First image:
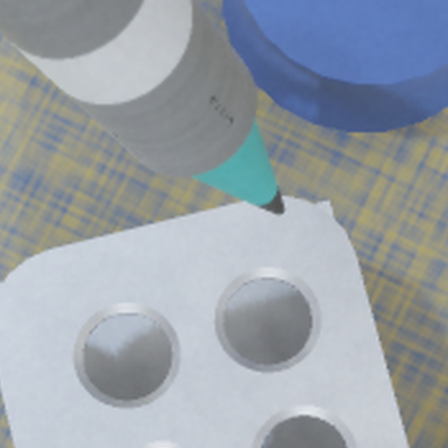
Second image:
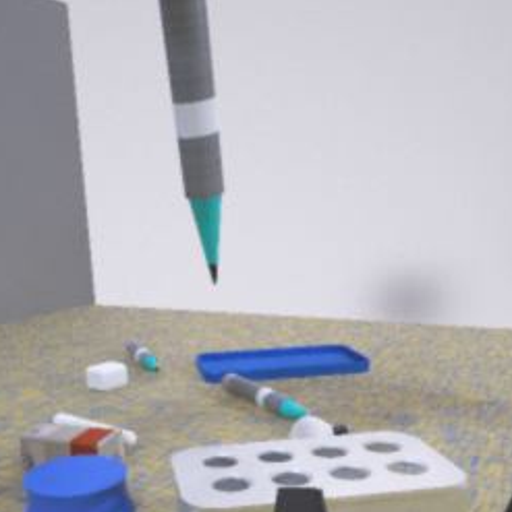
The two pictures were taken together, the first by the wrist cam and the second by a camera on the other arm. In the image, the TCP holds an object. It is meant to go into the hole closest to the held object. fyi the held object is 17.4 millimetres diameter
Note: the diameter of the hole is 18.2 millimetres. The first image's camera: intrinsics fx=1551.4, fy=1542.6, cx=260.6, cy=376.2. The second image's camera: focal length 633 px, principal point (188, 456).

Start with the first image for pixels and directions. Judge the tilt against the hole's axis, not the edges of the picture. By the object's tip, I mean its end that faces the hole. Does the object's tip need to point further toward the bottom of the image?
No

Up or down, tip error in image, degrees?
Down 4°

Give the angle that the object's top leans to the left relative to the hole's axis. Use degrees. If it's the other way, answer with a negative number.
16

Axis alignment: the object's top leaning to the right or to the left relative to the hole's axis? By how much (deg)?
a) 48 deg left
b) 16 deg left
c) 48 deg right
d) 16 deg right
b
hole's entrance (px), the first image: (267, 319)
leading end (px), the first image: (279, 209)
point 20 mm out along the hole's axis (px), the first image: (268, 301)
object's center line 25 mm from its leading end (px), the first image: (228, 152)
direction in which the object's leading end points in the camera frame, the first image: [0.28, 0.20, 0.94]
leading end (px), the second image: (215, 283)
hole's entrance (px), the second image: (219, 459)
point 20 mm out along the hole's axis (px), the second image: (219, 423)
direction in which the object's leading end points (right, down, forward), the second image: [0.13, 0.78, 0.61]
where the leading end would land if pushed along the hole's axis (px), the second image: (219, 459)
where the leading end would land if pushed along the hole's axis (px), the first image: (272, 318)
